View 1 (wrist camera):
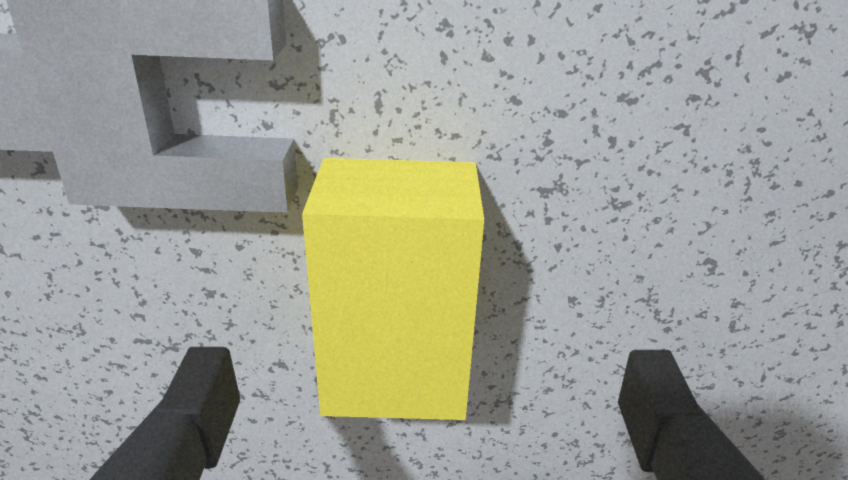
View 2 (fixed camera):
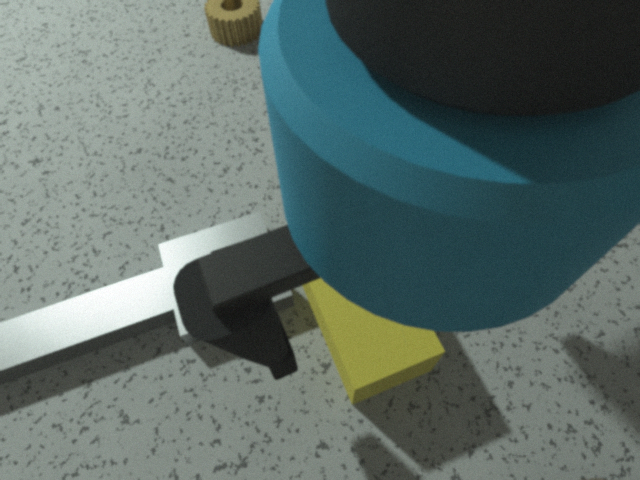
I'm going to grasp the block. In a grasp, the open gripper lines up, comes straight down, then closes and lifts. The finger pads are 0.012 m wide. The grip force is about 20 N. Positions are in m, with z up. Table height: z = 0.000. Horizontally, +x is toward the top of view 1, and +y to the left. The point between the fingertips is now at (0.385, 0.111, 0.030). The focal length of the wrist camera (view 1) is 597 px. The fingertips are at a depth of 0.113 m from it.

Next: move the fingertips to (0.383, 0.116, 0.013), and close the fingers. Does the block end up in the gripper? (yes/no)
yes

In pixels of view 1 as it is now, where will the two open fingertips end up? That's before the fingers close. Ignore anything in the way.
(233, 326) and (574, 328)

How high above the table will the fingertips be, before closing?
0.013 m

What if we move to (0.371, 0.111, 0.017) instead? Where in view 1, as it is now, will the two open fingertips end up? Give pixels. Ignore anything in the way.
(263, 379) and (594, 382)

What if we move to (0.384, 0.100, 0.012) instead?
(308, 320) and (648, 322)

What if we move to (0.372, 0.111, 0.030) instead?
(246, 422) and (611, 425)

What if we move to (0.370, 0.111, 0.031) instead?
(246, 436) and (611, 439)
